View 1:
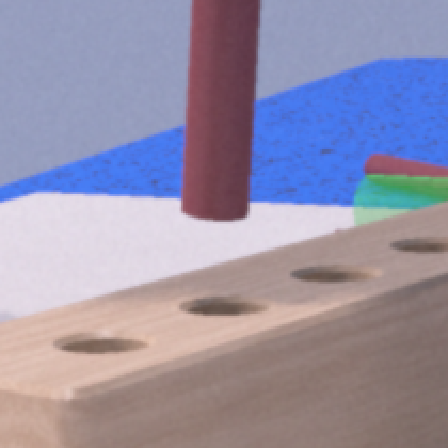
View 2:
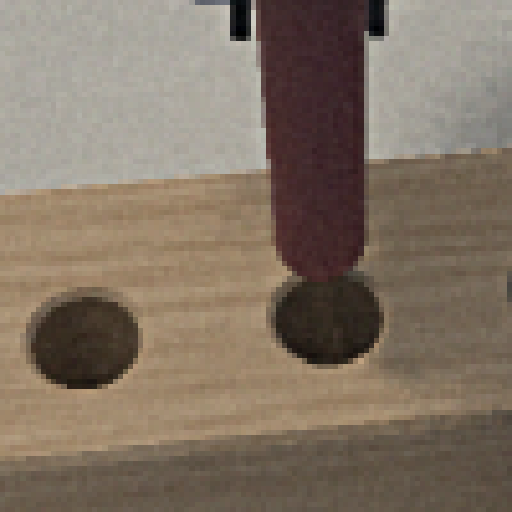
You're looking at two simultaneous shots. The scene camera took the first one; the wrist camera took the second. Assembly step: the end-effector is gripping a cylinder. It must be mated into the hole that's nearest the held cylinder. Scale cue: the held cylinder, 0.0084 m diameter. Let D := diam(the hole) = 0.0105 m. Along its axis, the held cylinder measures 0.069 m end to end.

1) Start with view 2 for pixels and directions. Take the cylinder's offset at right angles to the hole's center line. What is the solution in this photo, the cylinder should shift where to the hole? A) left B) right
B

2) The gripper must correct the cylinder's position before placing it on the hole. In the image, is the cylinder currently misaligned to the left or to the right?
To the left

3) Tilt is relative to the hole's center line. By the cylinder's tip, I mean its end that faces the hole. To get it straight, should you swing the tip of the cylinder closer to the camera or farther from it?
closer

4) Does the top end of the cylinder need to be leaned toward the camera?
No

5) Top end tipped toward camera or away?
toward
